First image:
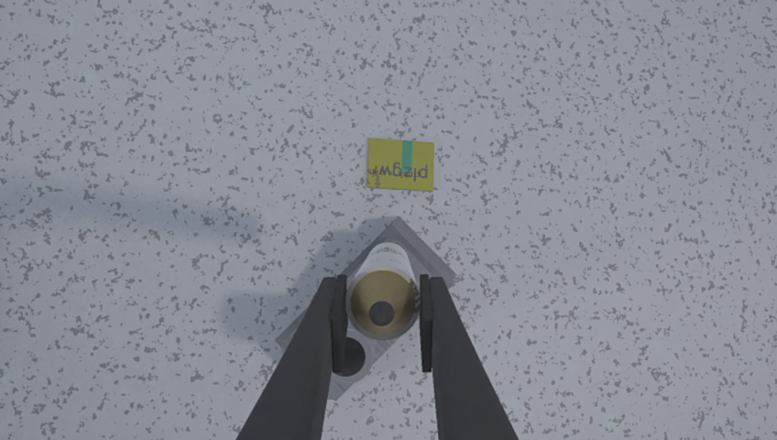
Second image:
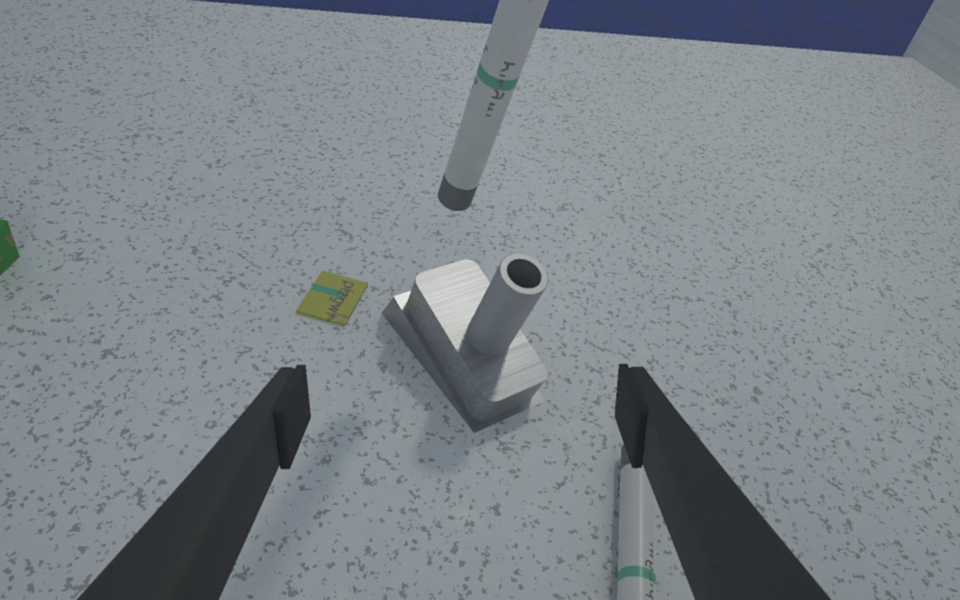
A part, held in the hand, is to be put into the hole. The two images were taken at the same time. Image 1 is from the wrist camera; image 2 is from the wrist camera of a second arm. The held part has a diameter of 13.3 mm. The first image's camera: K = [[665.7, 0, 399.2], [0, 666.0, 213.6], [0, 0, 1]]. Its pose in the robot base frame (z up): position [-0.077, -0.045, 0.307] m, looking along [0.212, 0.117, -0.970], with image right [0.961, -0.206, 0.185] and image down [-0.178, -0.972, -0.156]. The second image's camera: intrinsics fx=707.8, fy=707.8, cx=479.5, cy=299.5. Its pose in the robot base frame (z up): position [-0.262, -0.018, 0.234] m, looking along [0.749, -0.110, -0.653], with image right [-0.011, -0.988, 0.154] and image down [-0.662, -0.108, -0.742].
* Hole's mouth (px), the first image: (345, 356)
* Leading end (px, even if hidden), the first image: (388, 260)
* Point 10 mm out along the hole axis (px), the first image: (343, 363)
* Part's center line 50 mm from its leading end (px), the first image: (386, 273)
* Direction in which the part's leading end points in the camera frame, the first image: [-0.01, 0.00, 1.00]
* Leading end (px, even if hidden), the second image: (454, 199)
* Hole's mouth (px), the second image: (524, 273)
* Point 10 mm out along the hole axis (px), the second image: (533, 257)
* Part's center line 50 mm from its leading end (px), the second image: (490, 94)
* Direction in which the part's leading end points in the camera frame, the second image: [-0.27, 0.57, 0.77]
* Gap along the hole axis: 8 mm
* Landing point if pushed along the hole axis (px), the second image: (448, 213)
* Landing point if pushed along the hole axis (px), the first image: (388, 258)

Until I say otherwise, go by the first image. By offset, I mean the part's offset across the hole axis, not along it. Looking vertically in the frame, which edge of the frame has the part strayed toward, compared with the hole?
The top edge

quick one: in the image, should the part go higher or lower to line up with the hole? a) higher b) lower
b

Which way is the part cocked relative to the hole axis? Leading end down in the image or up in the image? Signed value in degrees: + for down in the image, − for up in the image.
1

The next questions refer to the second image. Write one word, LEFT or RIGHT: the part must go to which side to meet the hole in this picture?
RIGHT

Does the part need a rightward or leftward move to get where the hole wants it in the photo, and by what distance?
Rightward, 36 mm
